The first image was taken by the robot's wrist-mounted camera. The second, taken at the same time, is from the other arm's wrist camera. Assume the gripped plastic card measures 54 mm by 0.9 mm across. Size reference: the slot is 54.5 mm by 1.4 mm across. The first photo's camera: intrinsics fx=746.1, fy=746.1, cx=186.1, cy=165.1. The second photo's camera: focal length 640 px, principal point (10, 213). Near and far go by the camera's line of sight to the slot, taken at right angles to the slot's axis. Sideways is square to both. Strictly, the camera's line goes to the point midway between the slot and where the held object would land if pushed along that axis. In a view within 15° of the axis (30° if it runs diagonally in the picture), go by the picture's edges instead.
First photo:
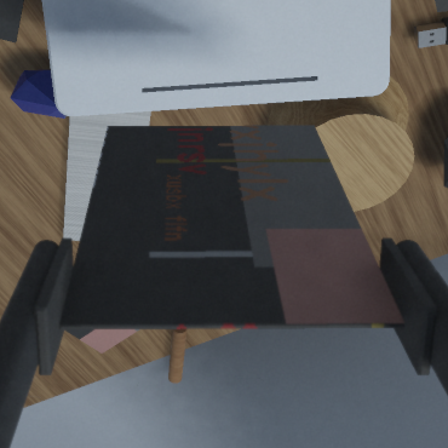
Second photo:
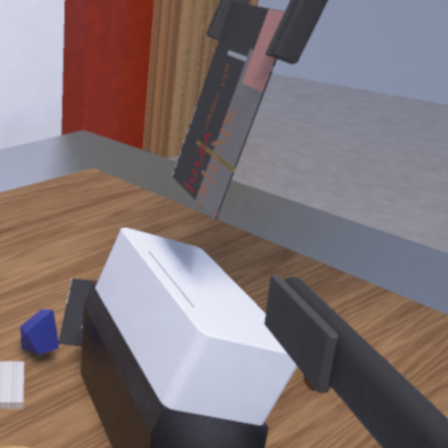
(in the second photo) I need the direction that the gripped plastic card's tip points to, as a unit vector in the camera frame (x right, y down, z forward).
[-0.23, 0.91, 0.36]

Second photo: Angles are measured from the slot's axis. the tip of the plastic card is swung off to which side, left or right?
right

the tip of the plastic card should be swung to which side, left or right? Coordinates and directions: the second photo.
left

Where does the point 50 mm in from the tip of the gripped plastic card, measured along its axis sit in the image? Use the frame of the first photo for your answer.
(220, 217)

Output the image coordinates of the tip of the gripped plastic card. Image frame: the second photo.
(192, 196)

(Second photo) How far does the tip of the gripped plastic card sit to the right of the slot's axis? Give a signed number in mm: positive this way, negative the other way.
-6.1

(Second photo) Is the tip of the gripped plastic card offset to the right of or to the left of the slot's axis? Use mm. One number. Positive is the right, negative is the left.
-6.1

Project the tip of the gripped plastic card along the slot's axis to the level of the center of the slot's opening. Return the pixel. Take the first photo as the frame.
(207, 94)

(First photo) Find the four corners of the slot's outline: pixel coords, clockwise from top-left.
(144, 88), (315, 76), (315, 80), (144, 92)

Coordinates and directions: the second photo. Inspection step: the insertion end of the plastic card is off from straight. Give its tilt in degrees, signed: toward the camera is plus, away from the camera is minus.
-3°

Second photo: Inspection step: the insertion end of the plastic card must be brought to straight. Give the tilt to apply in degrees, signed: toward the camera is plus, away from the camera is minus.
3°

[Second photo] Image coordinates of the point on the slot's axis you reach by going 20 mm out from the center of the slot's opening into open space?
(187, 239)

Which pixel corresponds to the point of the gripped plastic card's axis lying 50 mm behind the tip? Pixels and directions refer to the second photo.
(230, 91)

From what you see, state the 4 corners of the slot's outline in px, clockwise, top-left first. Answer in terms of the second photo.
(147, 251), (150, 251), (194, 306), (191, 305)

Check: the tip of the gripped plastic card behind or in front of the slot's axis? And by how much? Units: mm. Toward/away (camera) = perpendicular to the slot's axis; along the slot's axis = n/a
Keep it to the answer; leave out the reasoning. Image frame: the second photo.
Behind, 4.6 mm

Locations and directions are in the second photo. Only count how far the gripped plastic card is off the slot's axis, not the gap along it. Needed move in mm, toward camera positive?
4.6 mm

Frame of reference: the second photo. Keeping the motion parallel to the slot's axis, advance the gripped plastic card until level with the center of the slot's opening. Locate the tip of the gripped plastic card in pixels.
(158, 268)

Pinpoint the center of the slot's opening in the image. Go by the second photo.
(169, 276)

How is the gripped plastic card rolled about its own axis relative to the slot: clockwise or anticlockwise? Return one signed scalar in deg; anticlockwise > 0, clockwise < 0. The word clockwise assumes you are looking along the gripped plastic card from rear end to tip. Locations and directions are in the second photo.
-4

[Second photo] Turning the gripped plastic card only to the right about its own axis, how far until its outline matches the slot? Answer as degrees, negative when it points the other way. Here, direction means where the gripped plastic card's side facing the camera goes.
4

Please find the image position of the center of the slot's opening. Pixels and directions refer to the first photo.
(229, 84)

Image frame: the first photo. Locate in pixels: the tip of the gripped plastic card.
(211, 127)
